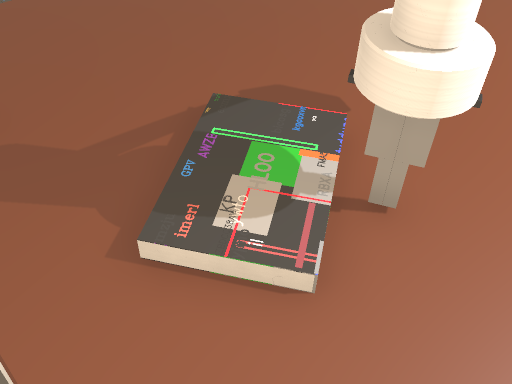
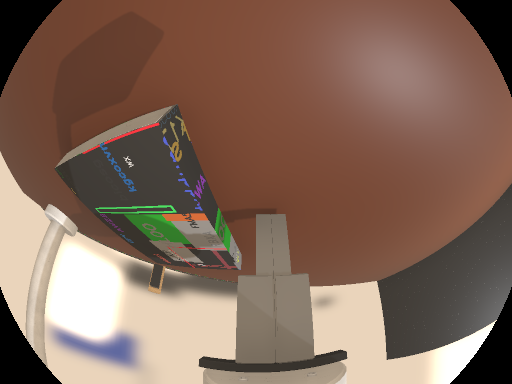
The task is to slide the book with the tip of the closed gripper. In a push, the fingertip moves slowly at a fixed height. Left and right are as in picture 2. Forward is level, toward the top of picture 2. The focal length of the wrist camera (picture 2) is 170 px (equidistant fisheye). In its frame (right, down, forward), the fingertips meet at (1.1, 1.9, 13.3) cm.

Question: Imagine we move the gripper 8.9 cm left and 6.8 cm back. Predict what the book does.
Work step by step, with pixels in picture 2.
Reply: The push goes from (270, 216) to (190, 246).
In picture 2, it goes mostly left.
The center of mass is at (157, 225). Projected to the push's height, it's at (158, 221).
The push's line passes below the center of mass.
Pushing left, below the center of mass, turns it clockwise.
Answer: It slides, and turns clockwise by about 30° (seen from above).
